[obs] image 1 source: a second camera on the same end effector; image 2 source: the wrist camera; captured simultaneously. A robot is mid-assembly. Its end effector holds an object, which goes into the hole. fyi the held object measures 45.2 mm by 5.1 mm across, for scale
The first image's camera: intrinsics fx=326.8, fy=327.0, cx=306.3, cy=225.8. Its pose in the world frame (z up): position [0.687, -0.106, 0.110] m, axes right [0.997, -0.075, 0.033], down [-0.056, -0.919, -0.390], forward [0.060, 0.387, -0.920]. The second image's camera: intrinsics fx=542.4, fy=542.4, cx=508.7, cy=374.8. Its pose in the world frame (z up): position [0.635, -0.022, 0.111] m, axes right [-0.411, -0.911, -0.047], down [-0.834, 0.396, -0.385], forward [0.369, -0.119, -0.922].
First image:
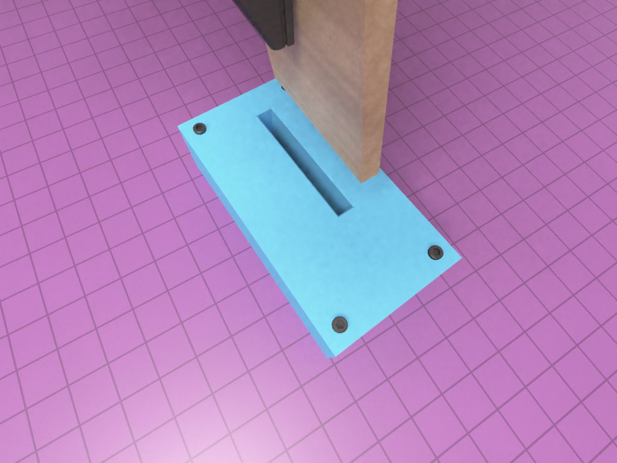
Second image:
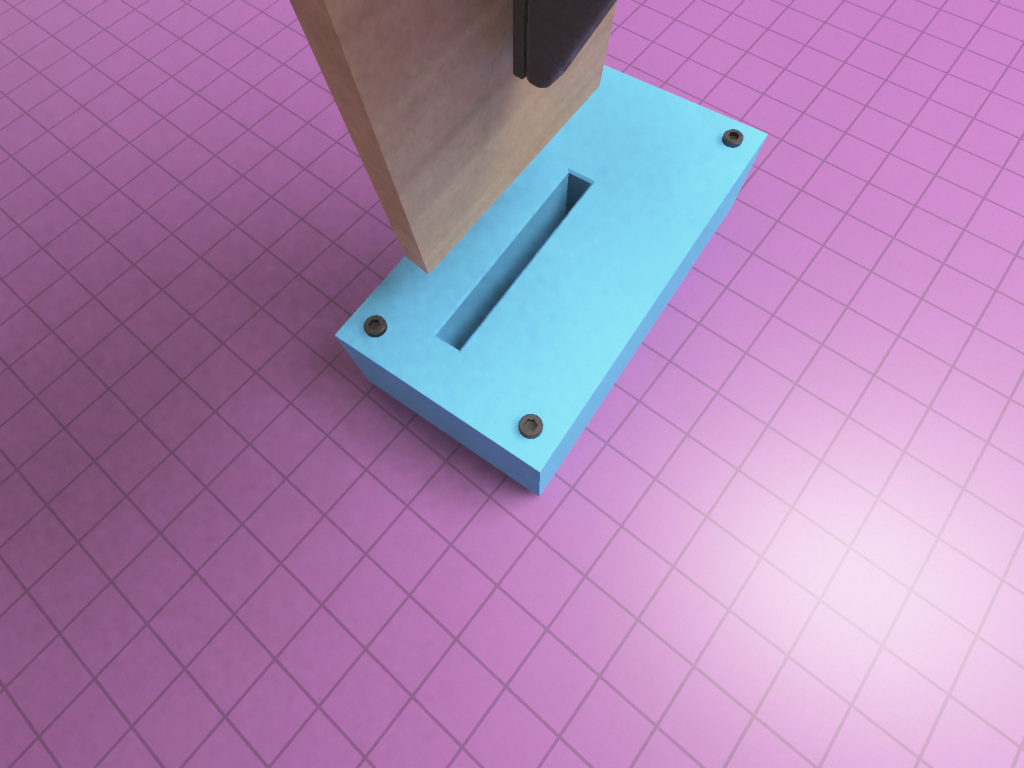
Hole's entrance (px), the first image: (302, 157)
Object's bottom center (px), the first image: (321, 120)
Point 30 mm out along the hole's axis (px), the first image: (304, 83)
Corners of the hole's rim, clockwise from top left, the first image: (257, 114), (270, 107), (353, 205), (338, 215)
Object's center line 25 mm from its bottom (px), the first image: (309, 34)
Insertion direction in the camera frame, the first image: [-0.03, 0.39, 0.92]
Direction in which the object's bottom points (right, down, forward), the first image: [0.14, 0.41, 0.90]
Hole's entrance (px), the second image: (517, 253)
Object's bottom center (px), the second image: (505, 168)
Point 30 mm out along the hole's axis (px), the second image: (511, 129)
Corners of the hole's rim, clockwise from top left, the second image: (568, 170), (591, 181), (459, 349), (434, 334)
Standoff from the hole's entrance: 17.6 mm
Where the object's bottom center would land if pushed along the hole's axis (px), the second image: (510, 234)
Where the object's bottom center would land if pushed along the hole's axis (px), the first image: (317, 158)
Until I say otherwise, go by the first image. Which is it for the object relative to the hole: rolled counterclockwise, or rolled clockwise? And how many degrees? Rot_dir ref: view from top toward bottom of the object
Clockwise, 5°
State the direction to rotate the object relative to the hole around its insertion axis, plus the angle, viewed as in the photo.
counterclockwise, 5°
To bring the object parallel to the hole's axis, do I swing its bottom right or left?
Left
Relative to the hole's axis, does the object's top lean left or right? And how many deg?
Left, 10°
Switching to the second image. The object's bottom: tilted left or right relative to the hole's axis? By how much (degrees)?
Left, 2°
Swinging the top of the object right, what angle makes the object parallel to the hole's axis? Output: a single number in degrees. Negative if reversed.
-2
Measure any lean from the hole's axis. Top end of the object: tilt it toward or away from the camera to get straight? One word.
away
